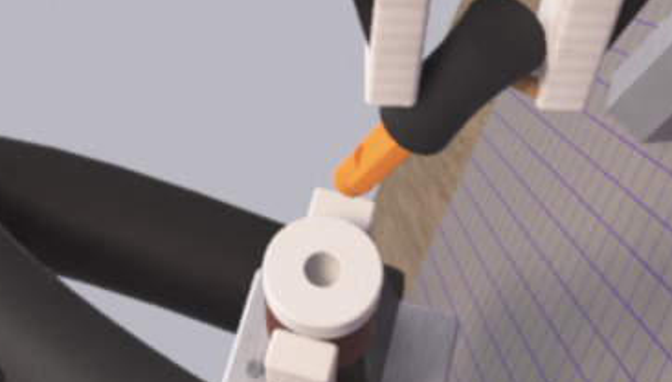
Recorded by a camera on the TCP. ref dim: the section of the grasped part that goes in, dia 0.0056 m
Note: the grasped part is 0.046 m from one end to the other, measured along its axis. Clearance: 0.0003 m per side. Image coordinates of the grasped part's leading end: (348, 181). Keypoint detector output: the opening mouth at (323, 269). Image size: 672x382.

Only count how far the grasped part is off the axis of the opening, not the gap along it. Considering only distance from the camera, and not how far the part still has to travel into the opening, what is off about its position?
It is too far from the camera
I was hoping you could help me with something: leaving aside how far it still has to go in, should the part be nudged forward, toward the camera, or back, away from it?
forward
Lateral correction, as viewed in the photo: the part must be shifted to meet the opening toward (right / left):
Left
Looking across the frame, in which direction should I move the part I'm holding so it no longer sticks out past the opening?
To the left.
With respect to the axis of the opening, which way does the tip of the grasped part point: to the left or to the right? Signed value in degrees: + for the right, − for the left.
-22
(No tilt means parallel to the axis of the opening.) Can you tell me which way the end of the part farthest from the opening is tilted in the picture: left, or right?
Right
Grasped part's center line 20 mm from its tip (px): (408, 125)
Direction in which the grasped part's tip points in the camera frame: [-0.36, 0.45, 0.81]
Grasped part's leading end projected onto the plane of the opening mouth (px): (344, 236)
